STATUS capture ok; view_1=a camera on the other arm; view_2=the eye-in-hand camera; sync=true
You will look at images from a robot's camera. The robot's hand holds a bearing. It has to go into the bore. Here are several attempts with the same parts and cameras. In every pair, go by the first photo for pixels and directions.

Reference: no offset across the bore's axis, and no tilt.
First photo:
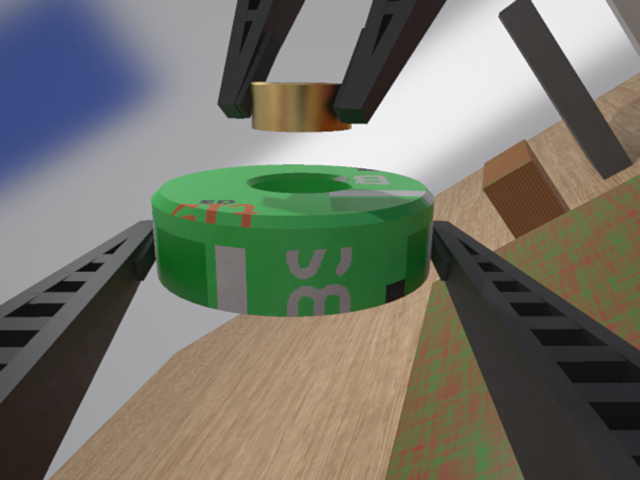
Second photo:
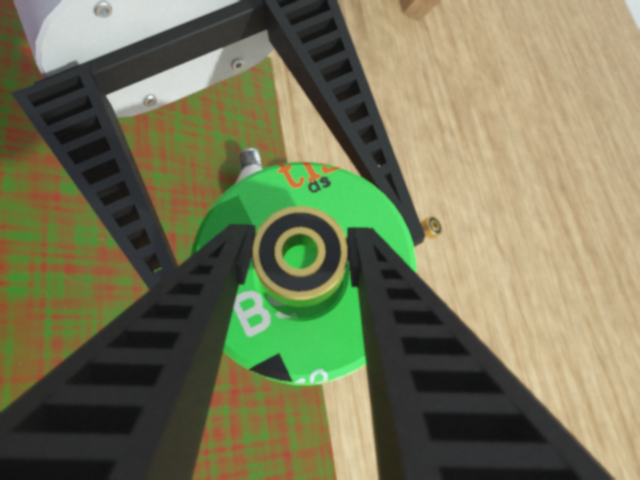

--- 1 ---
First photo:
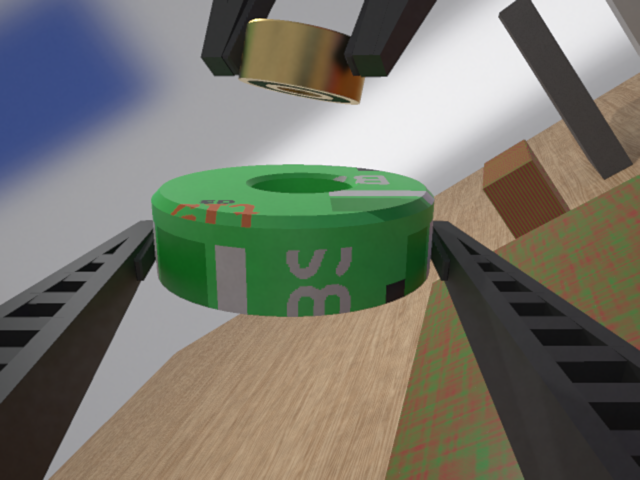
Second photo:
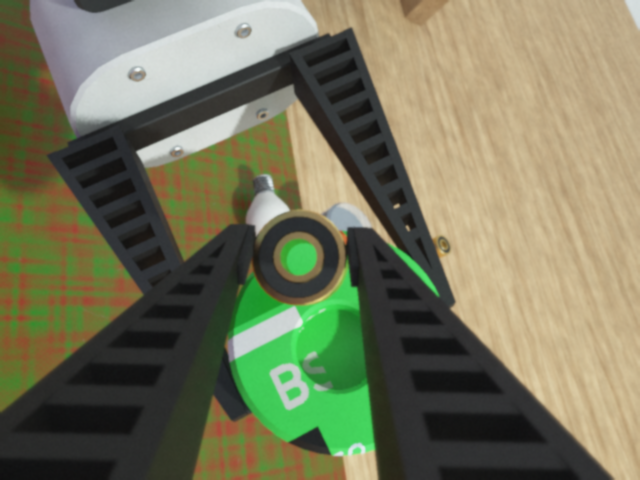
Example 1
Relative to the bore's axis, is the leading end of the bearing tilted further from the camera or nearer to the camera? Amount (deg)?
Nearer, 6 degrees
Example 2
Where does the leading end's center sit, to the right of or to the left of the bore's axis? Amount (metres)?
Left, 0.0004 m

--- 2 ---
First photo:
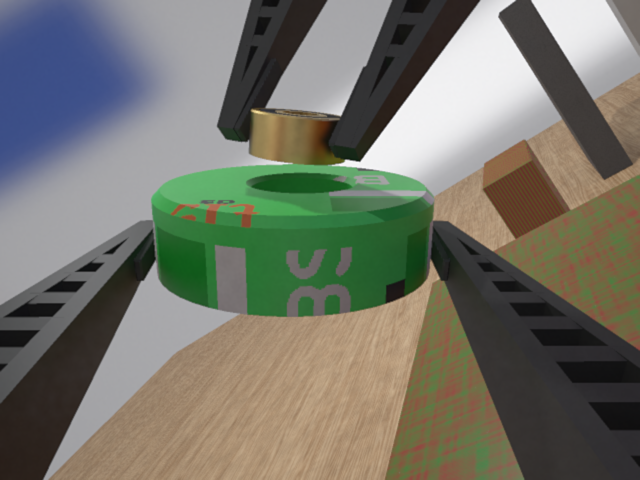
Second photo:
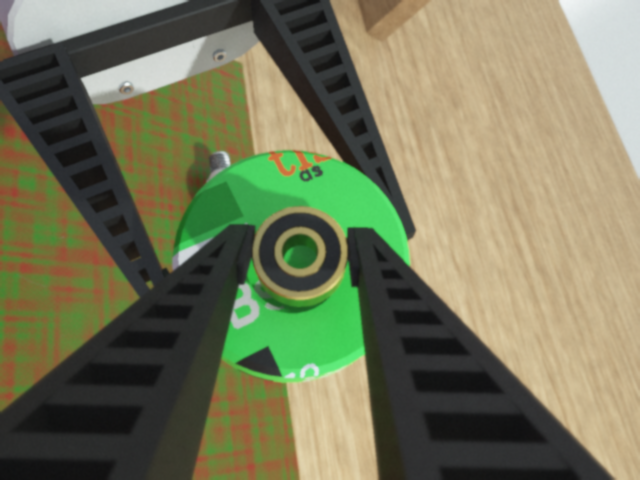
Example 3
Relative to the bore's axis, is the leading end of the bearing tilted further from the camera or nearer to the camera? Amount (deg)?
Further, 1 degree
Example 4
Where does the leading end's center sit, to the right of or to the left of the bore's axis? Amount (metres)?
Left, 0.0010 m

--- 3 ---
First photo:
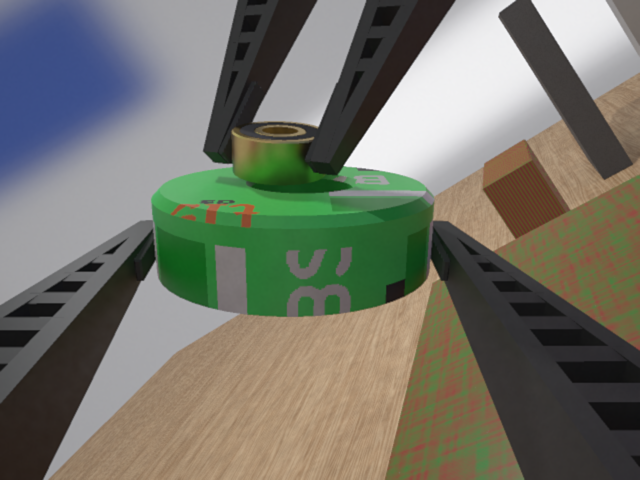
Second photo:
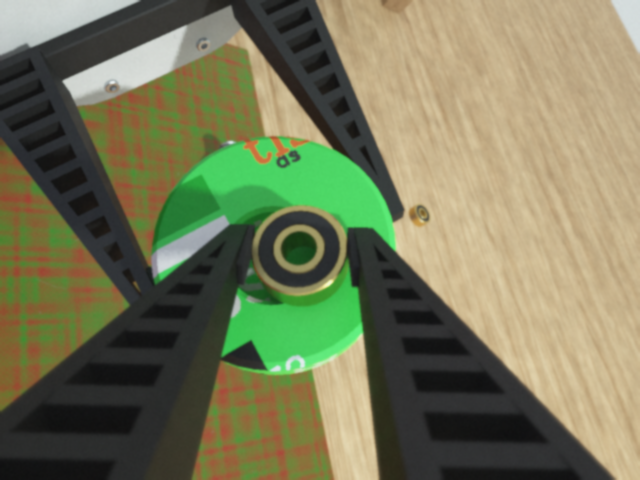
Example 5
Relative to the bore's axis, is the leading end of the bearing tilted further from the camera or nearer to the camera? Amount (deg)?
Further, 7 degrees
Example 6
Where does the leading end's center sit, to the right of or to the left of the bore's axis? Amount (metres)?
Left, 0.0046 m

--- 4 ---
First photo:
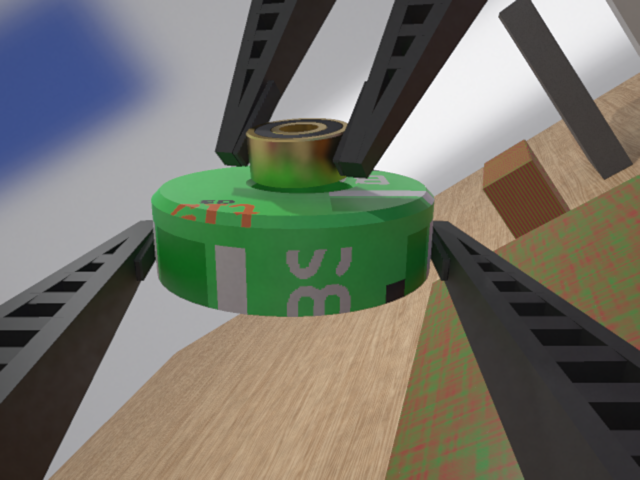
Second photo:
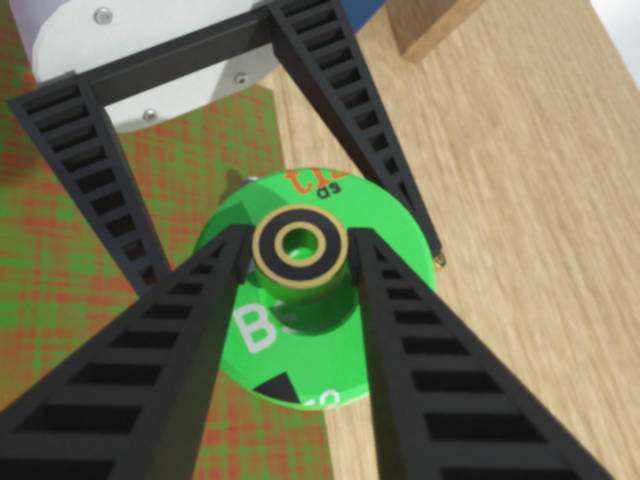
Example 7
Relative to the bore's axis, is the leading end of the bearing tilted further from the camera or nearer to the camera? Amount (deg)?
Further, 7 degrees
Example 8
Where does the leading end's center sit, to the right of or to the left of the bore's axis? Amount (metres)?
Left, 0.0001 m

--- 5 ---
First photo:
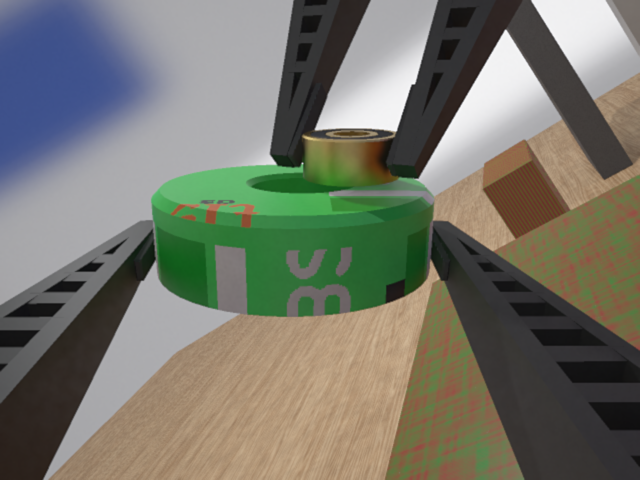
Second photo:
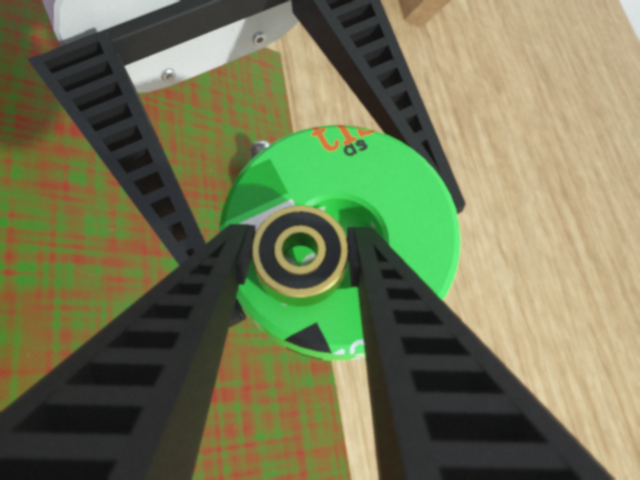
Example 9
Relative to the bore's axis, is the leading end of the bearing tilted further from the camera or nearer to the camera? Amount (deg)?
Further, 2 degrees
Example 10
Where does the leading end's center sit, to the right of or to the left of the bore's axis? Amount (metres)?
Right, 0.0099 m
